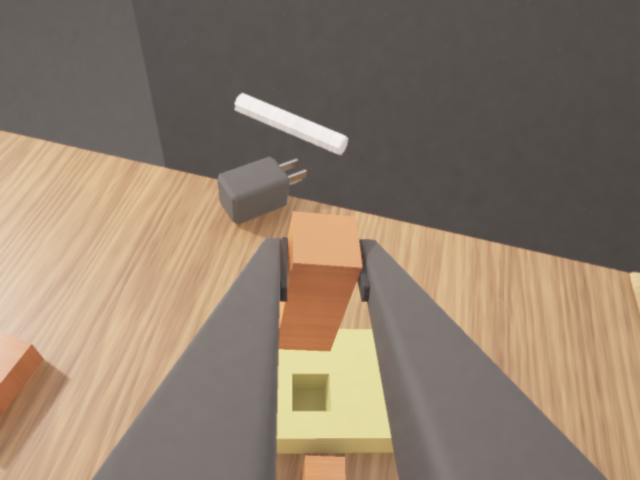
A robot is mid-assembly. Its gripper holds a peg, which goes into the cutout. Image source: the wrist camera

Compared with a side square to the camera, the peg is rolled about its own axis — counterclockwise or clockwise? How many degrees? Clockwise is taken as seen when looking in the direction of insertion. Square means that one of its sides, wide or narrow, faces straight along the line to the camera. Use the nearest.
counterclockwise, 14°
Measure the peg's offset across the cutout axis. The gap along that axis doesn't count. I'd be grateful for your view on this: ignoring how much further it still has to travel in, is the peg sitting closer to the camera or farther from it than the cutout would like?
closer
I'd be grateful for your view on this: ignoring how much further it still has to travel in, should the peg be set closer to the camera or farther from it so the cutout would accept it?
farther
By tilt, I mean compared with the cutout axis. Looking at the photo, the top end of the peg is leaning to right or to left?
right
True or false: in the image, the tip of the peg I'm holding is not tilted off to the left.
False
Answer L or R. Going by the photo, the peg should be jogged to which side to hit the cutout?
R
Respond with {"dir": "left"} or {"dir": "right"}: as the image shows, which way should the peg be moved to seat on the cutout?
{"dir": "right"}
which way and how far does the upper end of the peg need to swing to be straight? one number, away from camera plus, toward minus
-4°
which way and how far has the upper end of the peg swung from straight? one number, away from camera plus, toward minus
+4°
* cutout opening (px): (311, 391)
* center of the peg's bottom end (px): (302, 326)
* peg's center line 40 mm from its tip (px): (320, 258)
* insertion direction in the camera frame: [-0.10, 0.61, 0.78]
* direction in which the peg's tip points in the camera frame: [-0.17, 0.65, 0.74]
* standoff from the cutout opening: 88.2 mm
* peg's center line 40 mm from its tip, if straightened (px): (311, 263)
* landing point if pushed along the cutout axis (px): (290, 409)
